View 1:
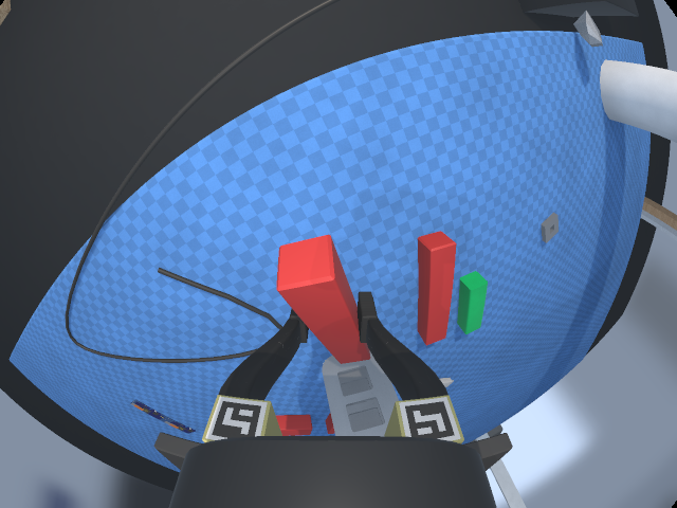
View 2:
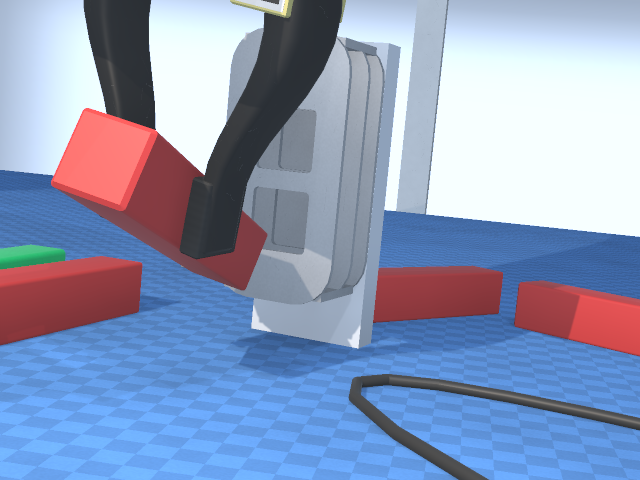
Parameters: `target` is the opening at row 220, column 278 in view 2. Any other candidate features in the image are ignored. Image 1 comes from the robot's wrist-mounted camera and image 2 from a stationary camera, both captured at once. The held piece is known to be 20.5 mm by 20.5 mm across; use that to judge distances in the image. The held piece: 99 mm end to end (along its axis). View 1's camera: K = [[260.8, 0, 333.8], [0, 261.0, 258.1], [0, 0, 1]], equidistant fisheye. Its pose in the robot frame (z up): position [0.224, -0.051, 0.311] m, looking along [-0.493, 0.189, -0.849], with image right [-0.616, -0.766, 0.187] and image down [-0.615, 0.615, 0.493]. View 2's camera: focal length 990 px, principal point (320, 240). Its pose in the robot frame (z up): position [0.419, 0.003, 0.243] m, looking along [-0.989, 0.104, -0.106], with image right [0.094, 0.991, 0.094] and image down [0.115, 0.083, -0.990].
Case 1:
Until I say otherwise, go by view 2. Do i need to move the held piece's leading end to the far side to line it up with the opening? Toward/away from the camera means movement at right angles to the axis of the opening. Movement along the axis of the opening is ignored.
No
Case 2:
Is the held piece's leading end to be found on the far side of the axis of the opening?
Yes
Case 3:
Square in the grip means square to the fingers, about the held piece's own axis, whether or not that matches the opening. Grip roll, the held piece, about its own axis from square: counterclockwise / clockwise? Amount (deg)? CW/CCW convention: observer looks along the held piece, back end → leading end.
4° counterclockwise
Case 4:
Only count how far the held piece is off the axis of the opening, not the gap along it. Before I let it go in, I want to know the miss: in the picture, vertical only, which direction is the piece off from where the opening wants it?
Down
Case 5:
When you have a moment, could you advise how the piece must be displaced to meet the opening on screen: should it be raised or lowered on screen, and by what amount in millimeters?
Raised, 8.9 mm
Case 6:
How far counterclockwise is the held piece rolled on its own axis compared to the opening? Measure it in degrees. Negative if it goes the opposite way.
-10
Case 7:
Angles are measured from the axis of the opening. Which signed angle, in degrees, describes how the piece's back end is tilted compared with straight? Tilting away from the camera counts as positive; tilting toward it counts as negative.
-14°
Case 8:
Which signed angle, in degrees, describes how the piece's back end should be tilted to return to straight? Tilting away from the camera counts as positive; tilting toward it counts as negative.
+14°
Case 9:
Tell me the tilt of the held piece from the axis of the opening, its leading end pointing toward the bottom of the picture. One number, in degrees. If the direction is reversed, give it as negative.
16
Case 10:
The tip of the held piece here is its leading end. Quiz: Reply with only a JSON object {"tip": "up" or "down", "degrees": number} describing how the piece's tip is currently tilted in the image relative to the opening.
{"tip": "down", "degrees": 16}
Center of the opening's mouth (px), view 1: (354, 380)
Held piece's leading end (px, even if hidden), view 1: (353, 347)
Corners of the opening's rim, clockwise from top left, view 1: (336, 372), (365, 365), (373, 388), (343, 396)
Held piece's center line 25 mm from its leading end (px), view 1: (346, 335)
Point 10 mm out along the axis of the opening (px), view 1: (353, 373)
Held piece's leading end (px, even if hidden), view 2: (229, 252)
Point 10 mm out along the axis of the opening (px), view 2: (265, 221)
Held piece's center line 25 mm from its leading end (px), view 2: (205, 234)
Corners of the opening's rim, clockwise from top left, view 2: (254, 186), (309, 192), (303, 255), (248, 247)
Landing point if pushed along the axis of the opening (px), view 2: (265, 247)
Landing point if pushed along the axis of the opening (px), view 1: (357, 368)
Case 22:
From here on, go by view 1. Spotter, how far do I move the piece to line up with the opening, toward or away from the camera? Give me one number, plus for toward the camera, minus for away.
+10.6 mm
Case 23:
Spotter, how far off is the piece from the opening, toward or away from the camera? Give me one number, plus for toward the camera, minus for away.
-10.6 mm
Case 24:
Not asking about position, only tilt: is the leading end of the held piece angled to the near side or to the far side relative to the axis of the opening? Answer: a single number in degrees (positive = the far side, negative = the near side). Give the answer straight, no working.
19
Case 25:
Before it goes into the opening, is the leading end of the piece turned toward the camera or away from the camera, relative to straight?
away
